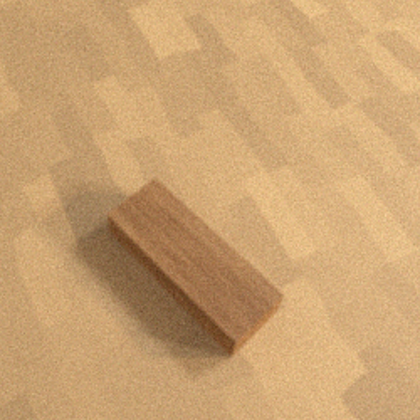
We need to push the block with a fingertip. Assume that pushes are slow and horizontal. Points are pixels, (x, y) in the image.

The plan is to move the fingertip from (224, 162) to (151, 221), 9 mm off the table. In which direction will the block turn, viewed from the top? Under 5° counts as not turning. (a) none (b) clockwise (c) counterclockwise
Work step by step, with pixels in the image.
In the image, it goes mostly left.
The center of mass is at (190, 261).
The push's line passes above the center of mass.
Pushing left, above the center of mass, turns it counterclockwise.
Answer: c
